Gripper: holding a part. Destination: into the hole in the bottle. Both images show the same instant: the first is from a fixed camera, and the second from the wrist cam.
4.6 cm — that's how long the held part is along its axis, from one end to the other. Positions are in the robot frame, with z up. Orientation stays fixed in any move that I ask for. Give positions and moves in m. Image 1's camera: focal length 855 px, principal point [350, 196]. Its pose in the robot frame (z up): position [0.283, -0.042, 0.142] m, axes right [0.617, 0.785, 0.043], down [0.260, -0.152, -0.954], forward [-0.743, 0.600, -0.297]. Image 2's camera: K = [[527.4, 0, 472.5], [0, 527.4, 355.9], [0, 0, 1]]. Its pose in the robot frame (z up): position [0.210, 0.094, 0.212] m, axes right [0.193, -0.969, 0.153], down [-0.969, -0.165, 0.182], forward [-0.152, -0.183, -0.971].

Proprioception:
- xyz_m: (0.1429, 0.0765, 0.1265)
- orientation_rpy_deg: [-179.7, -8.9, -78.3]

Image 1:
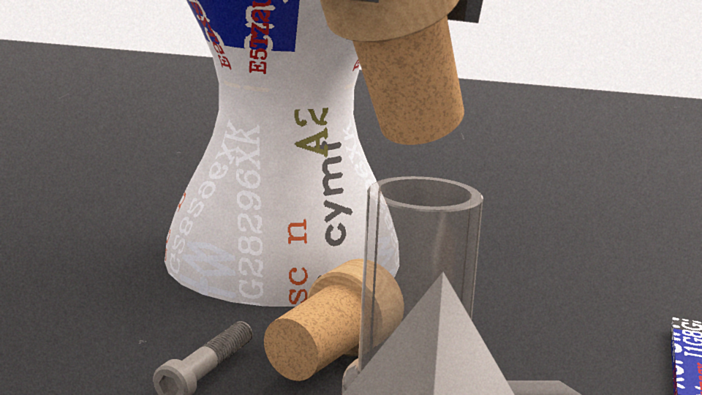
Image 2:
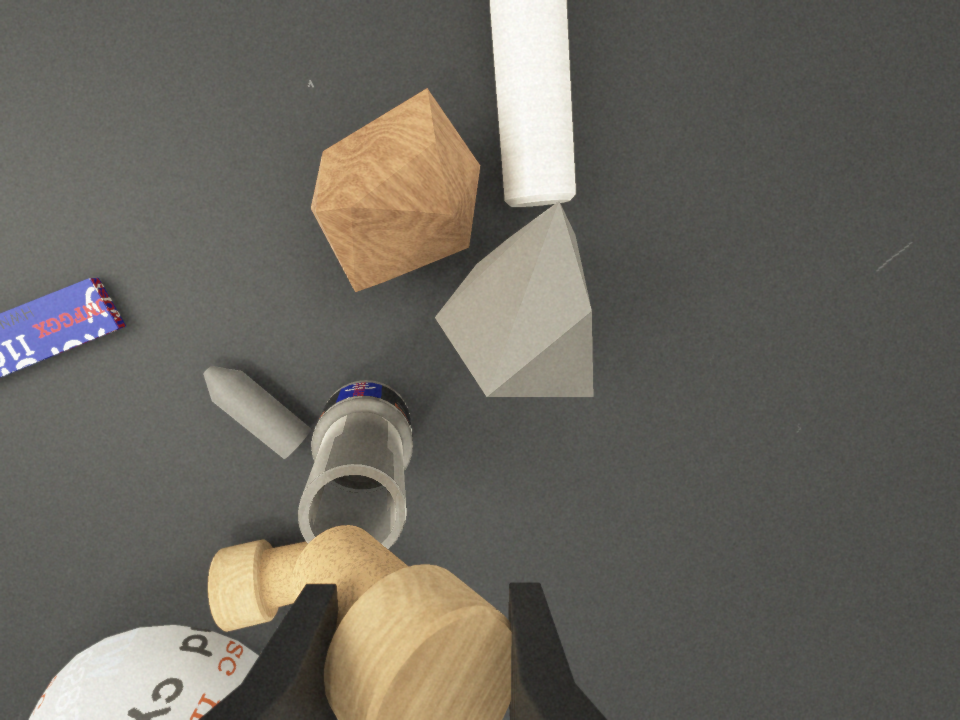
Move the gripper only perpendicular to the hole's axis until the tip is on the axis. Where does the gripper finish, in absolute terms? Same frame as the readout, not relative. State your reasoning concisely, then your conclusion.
Now at (0.1429, 0.0765, 0.1265)
Move by (0.0047, -0.0018, 0.0000)
x: 0.1429 + 0.0047 = 0.1476
y: 0.0765 - 0.0018 = 0.0747
z: 0.1265 + 0.0000 = 0.1265
=> (0.1476, 0.0747, 0.1265)

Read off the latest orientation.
[-179.7, -8.9, -78.3]
